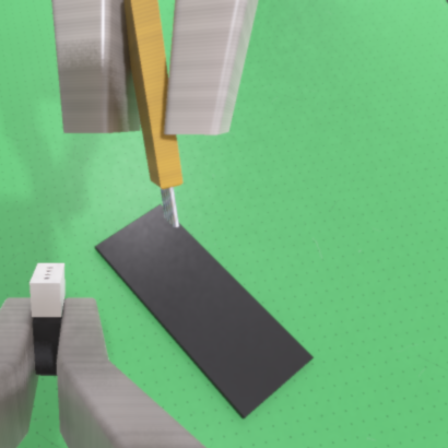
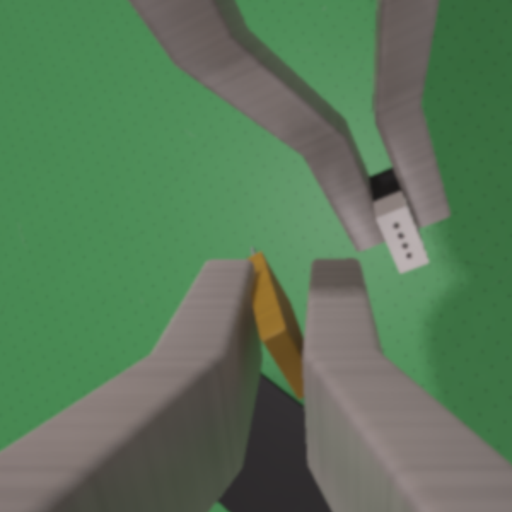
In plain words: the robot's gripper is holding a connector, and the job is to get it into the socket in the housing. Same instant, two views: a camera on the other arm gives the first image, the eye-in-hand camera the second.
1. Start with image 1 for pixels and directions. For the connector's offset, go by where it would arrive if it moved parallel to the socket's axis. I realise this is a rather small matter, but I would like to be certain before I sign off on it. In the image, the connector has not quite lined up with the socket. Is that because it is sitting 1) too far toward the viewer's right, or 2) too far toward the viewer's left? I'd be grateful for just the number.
1
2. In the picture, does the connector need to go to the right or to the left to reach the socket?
It needs to go to the left.
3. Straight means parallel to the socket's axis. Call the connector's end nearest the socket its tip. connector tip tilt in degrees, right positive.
13.7
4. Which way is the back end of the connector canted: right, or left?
It's canted left.
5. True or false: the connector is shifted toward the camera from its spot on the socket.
True
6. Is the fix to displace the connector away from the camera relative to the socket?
Yes
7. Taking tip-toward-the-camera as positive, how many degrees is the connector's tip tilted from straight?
-1.9 degrees
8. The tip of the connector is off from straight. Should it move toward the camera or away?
toward
